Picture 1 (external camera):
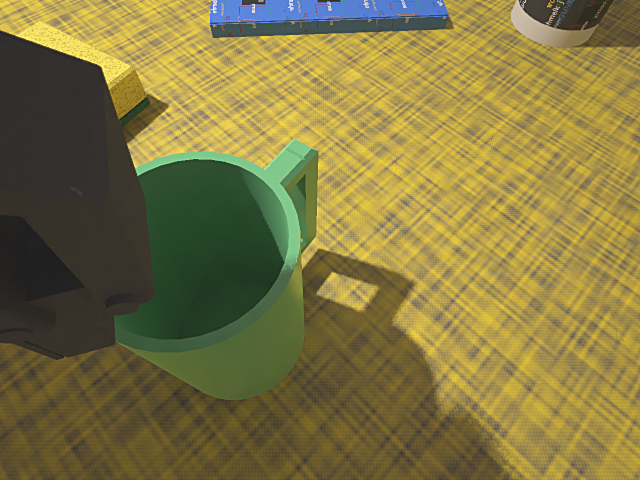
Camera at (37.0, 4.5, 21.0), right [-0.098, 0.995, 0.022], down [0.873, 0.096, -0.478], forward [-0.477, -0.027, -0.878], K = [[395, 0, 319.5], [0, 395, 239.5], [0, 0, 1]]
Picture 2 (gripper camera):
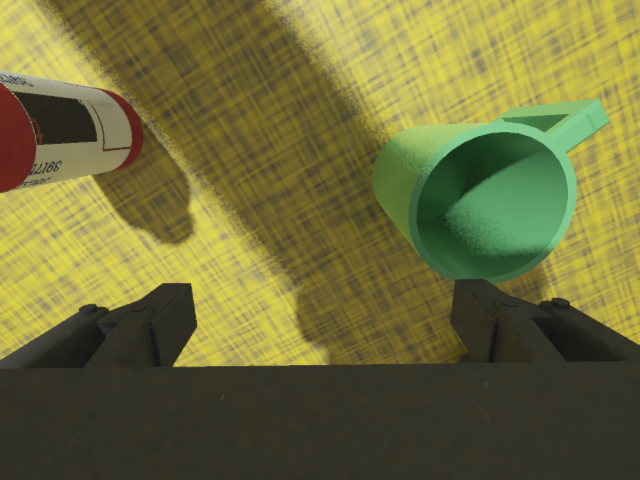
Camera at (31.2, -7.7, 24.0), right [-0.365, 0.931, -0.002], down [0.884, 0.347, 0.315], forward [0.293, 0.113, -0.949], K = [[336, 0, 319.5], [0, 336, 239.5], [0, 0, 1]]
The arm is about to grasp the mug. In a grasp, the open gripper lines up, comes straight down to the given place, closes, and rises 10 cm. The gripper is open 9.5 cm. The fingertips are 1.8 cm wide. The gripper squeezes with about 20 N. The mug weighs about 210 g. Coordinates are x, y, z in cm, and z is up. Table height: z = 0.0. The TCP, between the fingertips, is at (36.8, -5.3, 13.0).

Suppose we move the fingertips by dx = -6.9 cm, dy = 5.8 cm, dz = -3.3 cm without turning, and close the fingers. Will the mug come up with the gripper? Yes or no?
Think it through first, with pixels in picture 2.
Open fingertips: (396, 174) and (622, 171)
Their height above the table: 9.6 cm
Way in: clear.
The fingers overlap it by 0.7 cm from their tips.
Width at the pads: 6.7 cm
Once gripped, the pads press on it about 10° from head-on.
Weight: about 210 g
Center of mass: (453, 180), 1.3 cm horizontally from the middle of where it's gripped
The pads can hold that.
Answer: Yes
